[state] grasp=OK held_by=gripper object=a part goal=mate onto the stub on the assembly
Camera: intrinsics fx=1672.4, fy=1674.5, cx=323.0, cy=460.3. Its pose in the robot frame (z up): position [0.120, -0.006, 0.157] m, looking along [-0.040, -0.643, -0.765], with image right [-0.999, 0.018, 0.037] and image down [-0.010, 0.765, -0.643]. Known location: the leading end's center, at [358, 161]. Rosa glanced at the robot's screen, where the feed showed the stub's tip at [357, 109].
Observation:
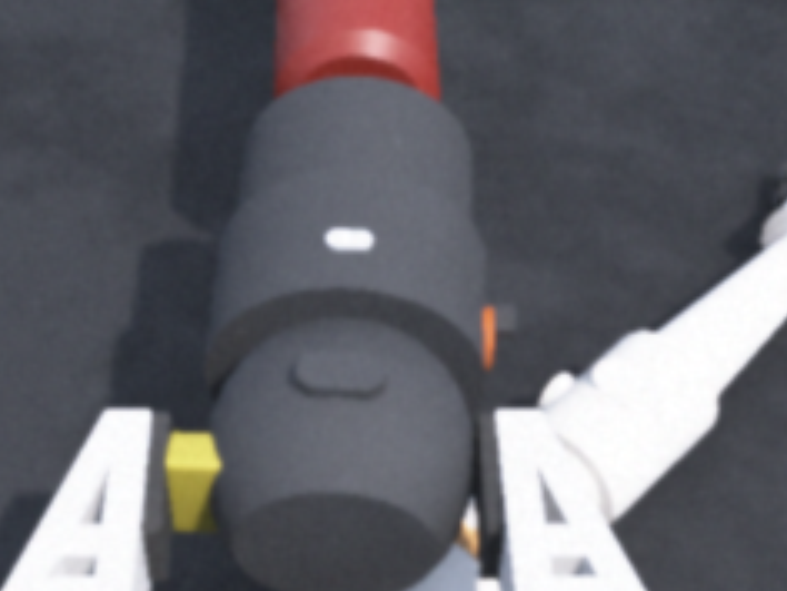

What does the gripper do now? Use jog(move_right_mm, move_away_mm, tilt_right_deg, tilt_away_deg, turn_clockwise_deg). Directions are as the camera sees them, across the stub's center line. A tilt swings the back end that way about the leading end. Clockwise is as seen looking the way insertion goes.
jog(0.0, 0.1, 3, -5, 0)
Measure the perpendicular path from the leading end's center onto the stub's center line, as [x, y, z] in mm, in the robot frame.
[0.0, 0.0, -0.1]
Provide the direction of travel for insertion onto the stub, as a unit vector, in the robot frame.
[-0.02, -1.00, 0.00]
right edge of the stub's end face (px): [423, 108]
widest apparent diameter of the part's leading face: 226 px
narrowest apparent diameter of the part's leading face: 164 px
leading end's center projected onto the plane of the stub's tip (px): [357, 109]
